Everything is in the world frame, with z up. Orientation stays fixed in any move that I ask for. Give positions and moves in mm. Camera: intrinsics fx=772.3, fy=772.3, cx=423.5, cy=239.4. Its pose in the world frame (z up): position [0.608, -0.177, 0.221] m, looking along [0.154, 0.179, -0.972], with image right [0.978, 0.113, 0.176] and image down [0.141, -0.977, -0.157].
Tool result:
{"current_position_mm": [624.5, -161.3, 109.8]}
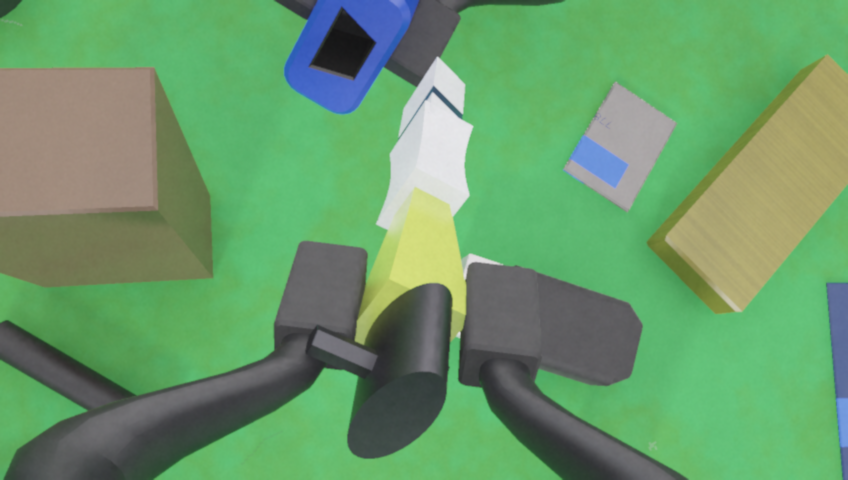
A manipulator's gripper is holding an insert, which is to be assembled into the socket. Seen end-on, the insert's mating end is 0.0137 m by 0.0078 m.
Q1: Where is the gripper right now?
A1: [624.5, -161.3, 109.8]
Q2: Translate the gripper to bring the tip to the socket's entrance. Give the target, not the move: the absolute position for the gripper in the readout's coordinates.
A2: [604.9, -155.3, 107.8]
